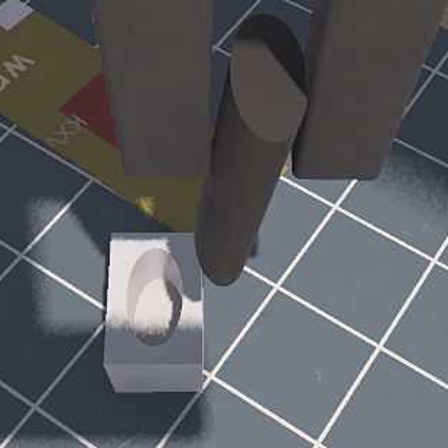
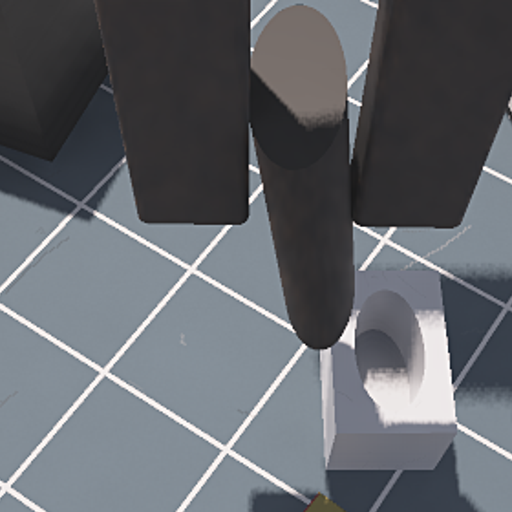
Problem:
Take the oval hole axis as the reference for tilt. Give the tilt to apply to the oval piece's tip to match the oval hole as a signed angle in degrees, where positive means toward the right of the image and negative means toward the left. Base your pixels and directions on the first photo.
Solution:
+9°

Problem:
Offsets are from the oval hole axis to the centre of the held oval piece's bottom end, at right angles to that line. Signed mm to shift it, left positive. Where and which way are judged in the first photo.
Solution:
14.5 mm

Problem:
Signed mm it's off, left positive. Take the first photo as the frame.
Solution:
-14.5 mm

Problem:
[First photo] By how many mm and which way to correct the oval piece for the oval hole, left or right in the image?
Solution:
14.5 mm left
